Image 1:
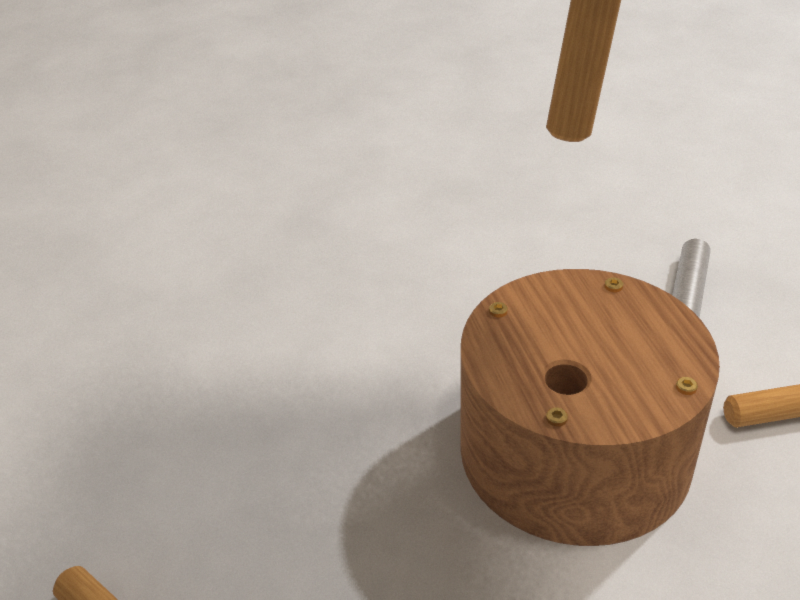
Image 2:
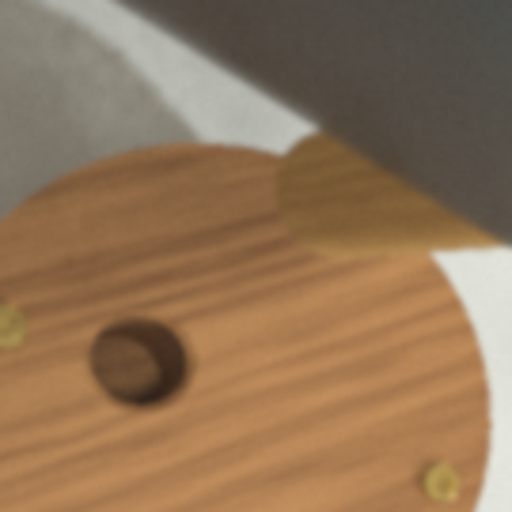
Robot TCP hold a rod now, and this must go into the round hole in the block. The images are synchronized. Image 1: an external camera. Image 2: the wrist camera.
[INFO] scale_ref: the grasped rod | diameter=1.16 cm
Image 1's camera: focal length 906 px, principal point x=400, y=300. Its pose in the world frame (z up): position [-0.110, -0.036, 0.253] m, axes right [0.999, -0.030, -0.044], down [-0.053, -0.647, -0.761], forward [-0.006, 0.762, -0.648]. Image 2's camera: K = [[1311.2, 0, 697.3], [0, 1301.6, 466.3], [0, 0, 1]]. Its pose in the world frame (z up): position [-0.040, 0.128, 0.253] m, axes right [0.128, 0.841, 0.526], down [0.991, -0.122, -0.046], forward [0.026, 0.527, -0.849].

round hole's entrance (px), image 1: x=566, y=376
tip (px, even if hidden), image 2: x=327, y=195
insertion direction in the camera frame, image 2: [-0.53, 0.05, 0.85]
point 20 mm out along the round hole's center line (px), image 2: x=165, y=342
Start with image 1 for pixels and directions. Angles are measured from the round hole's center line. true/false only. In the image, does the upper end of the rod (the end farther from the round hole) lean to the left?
false
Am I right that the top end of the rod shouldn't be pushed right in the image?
Yes
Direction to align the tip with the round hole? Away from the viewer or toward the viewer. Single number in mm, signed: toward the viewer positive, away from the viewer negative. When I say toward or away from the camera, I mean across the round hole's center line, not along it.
2.6
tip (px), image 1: x=567, y=135
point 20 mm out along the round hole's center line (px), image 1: x=571, y=329
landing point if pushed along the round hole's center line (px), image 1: x=547, y=368
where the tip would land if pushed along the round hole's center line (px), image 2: x=164, y=322
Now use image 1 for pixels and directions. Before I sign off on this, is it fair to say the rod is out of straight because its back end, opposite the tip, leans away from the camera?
Yes
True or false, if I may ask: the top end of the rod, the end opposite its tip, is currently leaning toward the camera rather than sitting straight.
False
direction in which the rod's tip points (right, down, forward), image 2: [-0.67, -0.09, 0.74]
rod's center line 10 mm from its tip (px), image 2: x=381, y=188
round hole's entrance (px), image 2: x=140, y=359
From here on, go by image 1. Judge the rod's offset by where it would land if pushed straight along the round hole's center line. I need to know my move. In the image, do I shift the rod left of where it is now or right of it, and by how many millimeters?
Right of it, 6.1 mm
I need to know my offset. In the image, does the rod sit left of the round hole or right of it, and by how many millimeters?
Left of it, 6.1 mm
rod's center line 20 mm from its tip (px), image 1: x=583, y=58
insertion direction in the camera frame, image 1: [0.04, 0.76, 0.65]
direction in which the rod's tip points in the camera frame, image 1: [-0.11, 0.86, 0.50]
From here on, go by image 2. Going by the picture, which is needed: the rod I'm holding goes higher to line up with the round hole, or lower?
lower
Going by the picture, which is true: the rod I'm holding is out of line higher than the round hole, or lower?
higher
